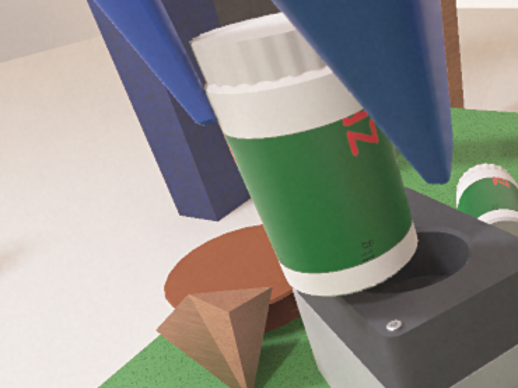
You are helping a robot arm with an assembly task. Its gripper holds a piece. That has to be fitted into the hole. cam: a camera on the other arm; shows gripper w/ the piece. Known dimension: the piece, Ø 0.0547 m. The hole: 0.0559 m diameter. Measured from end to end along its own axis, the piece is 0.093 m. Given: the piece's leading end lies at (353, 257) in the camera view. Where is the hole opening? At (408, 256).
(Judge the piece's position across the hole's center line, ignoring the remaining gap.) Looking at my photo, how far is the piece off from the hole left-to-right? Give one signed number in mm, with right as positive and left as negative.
-22.6 mm

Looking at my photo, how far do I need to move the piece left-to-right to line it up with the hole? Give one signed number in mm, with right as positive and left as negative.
+22.6 mm

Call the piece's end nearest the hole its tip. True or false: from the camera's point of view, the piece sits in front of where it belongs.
True

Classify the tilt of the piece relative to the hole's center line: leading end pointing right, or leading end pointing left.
Right

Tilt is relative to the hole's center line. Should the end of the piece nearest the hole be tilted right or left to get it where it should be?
left

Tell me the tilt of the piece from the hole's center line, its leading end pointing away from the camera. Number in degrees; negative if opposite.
+4.5

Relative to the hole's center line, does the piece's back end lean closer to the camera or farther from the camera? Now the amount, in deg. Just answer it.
Closer, 4.5°

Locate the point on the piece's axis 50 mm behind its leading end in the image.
(315, 145)

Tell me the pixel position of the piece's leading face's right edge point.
(412, 240)

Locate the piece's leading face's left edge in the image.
(292, 274)

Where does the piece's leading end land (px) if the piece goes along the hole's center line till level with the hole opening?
(361, 282)
